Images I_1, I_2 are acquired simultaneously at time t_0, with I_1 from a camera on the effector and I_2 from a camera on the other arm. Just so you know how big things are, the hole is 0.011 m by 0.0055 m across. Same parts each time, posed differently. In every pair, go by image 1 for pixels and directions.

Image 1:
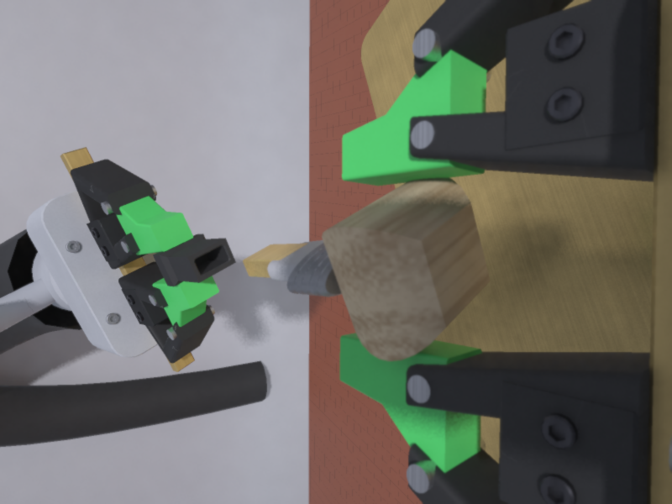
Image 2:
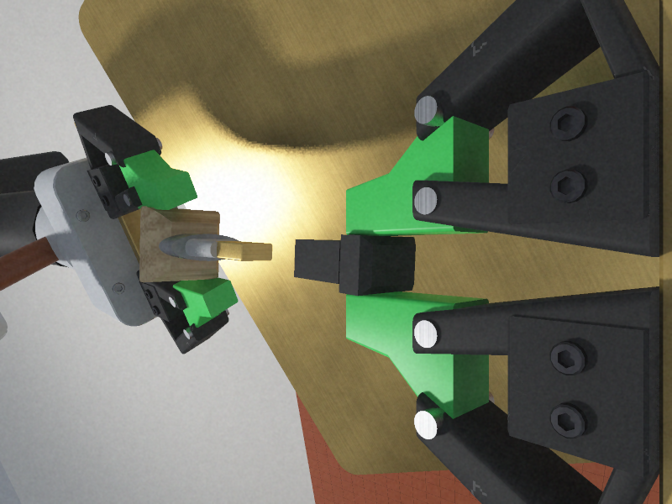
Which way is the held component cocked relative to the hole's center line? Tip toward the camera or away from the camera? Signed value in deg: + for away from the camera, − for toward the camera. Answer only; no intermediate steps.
0
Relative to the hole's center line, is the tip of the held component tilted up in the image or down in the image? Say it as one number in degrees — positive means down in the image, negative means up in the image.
0
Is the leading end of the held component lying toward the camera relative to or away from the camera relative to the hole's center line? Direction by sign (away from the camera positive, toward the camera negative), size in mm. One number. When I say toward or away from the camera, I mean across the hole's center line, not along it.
0
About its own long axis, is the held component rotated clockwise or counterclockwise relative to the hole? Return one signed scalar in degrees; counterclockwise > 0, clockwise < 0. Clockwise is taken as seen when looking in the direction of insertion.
0
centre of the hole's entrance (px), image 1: [212, 259]

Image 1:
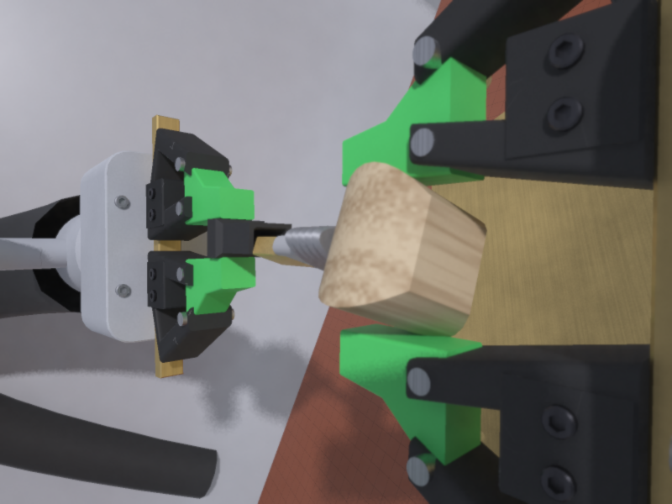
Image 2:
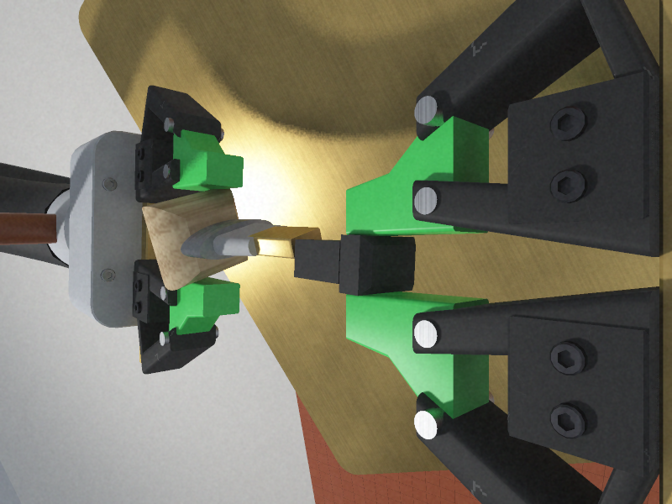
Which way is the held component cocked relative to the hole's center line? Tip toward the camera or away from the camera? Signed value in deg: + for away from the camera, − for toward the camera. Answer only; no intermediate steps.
4
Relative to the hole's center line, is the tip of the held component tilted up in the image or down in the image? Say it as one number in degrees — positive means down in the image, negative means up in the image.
0
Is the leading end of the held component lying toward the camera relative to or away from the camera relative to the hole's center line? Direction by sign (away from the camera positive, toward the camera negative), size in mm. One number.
-2
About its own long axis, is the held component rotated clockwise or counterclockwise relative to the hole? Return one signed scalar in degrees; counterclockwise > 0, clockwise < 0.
-18
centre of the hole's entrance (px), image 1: [271, 238]

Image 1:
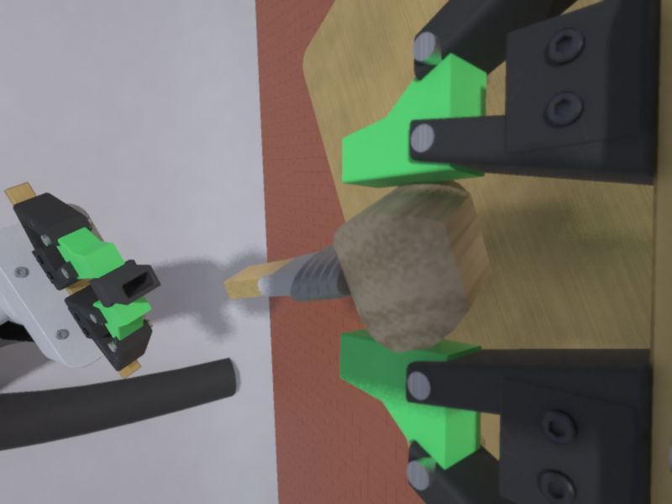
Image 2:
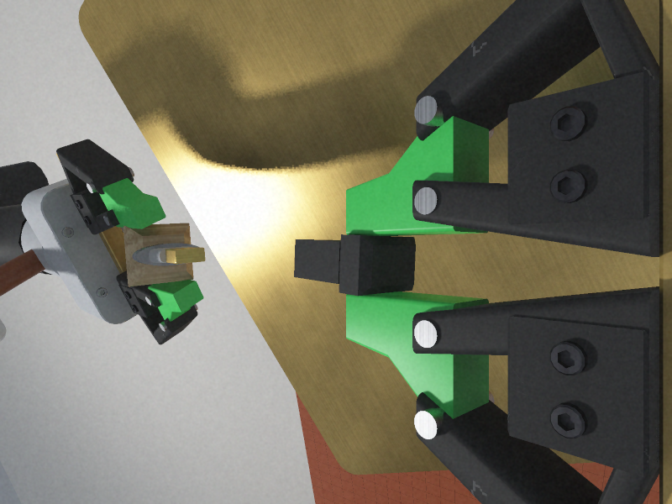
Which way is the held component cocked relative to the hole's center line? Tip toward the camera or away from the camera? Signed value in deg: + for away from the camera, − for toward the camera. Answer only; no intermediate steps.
-7
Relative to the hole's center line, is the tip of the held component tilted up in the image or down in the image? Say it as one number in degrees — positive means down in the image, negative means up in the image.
8
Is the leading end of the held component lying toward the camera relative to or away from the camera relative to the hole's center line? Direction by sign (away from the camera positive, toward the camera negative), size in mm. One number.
-2
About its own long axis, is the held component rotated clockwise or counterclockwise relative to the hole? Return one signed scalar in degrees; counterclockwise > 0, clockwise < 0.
-5
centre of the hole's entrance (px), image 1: [139, 284]
